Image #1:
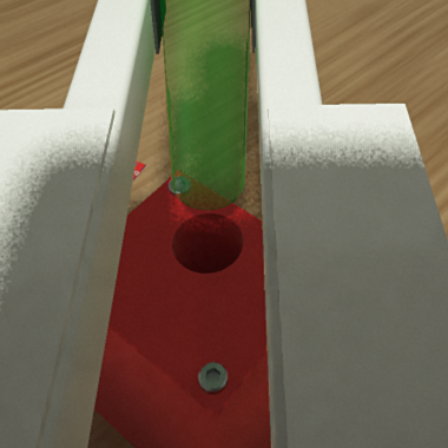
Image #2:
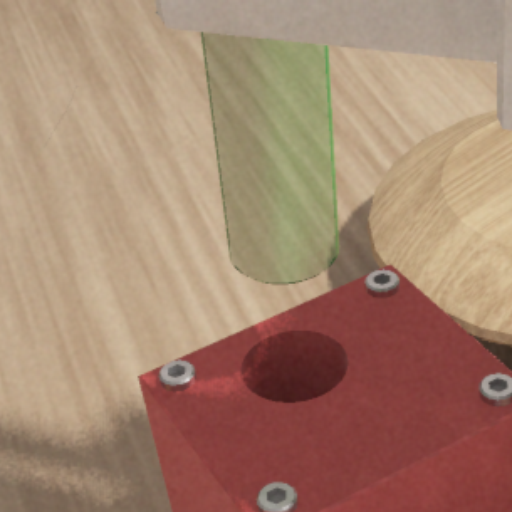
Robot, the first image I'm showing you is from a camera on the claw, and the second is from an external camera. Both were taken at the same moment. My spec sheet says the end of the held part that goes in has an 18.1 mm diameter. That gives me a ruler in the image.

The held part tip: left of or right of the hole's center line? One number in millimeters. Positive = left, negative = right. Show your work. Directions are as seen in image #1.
Tip at (208, 182), hole at (207, 242)
Gap along the axis ≈ 23.5 mm
Pushed straight in, it lands at (212, 243)
Its miss has a component of 4.3 px right
Scale that way ≈ 3.76 px/mm
Offset = 4.3 / 3.76 = 1.1 mm
So: -1.1
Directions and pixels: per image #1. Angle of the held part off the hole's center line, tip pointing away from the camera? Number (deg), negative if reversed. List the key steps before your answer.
If it were straight, the held part would be seen about 42° from end-on
It's seen about 40° from end-on
Its top leans 42 - 40 = 2° toward the camera, so its tip points away from the camera
So: 2
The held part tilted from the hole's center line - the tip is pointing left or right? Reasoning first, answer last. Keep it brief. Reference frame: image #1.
Tip at (208, 182)
50 mm back along its center line: (206, 18)
If it were straight, that would be at (198, 15)
The difference has a component of 7.2 px right
At about 4.92 px/mm, that's 7.2 / 4.92 = 1.5 mm
Its top leans asin(1.5 / 50) = 2° that way, so its tip points left
So: left
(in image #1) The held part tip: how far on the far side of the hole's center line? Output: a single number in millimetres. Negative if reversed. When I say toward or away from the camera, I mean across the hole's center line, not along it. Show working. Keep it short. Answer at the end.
Image #1: tip at (208, 182), hole at (207, 242)
Image #2: tip at (284, 254), hole at (294, 365)
Let g be the gap along the axis, d the offset away from image #1's camera, and s the offset to the right in image #1
s ≈ 1.1 mm
In image #1 it looks 13.8 mm out along the axis: 0.6 g + 0.8 d = 13.8
In image #2 it looks 0.9 mm across the axis (right is positive): -0.93 d + 0.37 s = 0.9
Solving: g = 23.7 mm, d = -0.5 mm
So: -0.5
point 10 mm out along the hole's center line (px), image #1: (206, 217)
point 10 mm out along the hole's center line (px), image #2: (288, 321)
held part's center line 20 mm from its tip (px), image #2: (274, 147)
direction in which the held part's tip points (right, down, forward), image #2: [0.05, 0.74, 0.67]
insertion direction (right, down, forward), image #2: [0.08, 0.72, 0.69]
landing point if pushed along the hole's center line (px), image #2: (298, 361)
